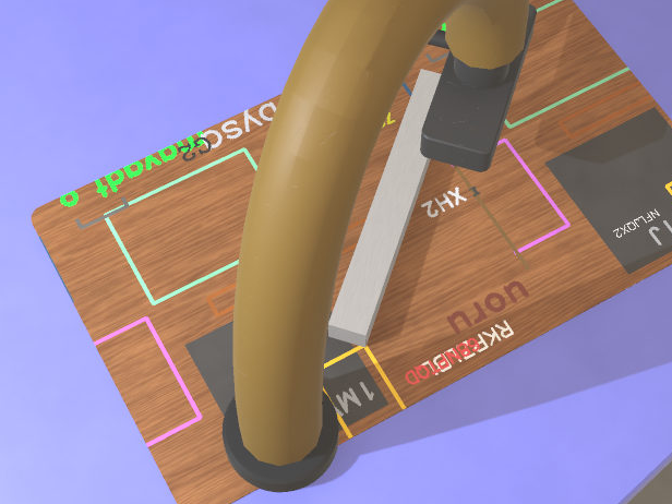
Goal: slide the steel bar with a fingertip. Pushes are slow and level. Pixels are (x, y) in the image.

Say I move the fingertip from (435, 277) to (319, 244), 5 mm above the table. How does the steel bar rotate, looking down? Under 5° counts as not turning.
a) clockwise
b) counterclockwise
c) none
a
